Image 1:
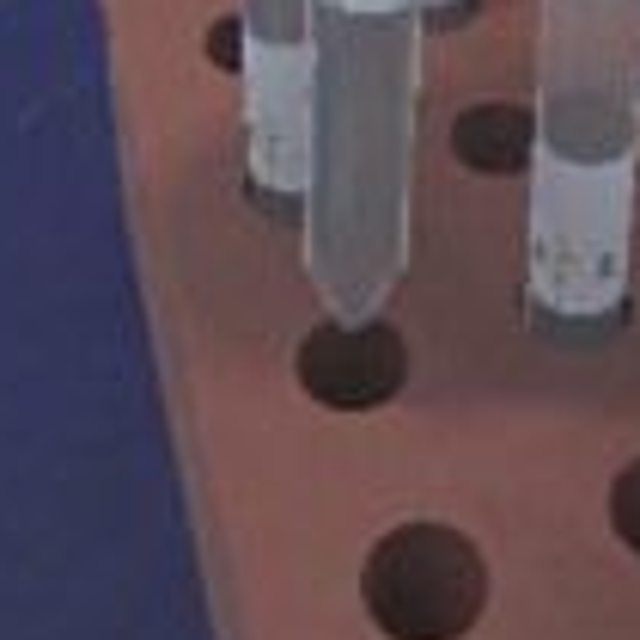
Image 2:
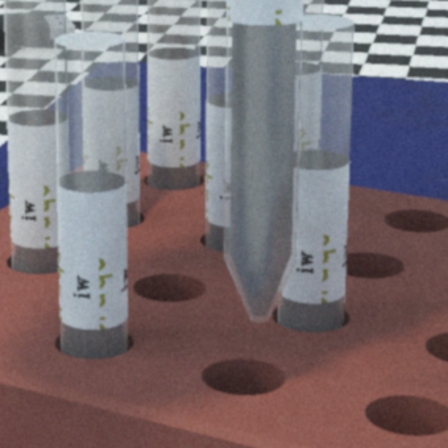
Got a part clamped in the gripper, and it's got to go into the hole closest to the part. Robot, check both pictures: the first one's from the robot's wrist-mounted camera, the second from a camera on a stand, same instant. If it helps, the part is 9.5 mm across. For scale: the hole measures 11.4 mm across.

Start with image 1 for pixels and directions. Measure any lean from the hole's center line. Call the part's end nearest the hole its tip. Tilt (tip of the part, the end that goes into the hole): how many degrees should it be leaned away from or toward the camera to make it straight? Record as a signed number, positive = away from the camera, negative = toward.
2°

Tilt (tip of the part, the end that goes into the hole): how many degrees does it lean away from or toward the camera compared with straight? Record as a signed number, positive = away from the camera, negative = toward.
-2°

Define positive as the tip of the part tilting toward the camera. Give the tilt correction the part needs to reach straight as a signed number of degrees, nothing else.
-2

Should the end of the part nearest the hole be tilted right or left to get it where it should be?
right

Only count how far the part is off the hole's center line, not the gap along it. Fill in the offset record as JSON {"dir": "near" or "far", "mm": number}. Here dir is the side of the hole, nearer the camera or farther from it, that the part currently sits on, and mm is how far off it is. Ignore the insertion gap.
{"dir": "near", "mm": 3}

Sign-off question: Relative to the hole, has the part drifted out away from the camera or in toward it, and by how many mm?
In toward the camera, 3 mm

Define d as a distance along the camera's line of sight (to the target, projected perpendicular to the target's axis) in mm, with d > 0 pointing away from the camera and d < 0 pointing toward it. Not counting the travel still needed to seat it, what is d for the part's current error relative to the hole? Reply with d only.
-3
